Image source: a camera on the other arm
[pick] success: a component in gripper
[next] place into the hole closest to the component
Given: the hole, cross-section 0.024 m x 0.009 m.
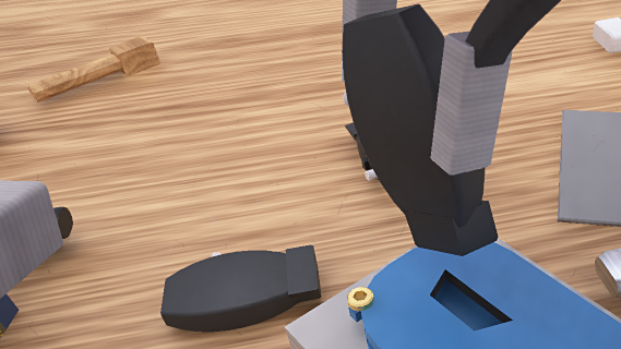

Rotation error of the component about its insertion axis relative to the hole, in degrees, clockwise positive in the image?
-7
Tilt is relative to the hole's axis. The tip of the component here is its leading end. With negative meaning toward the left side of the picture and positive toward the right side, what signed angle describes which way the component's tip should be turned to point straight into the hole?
-14°
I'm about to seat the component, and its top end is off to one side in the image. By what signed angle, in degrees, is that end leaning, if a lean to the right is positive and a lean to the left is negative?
-14°
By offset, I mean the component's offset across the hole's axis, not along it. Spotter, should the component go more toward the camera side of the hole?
Yes
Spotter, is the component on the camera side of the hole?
No
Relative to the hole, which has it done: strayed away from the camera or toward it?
away
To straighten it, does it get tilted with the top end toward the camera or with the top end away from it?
Top toward
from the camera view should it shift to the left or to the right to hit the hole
to the right
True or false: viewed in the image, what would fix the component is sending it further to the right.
True
